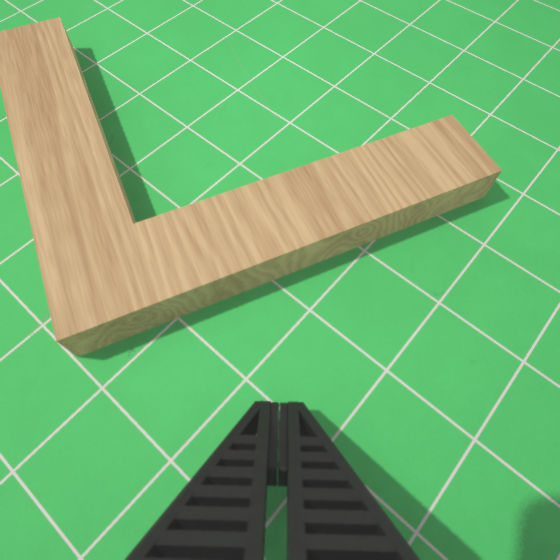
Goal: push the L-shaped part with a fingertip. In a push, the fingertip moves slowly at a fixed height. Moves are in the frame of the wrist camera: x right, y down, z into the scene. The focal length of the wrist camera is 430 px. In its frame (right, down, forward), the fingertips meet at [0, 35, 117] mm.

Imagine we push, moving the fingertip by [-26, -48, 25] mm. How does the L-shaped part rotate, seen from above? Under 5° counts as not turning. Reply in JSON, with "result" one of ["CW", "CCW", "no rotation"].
{"result": "no rotation"}

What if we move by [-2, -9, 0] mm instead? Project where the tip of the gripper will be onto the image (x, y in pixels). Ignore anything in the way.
[270, 375]
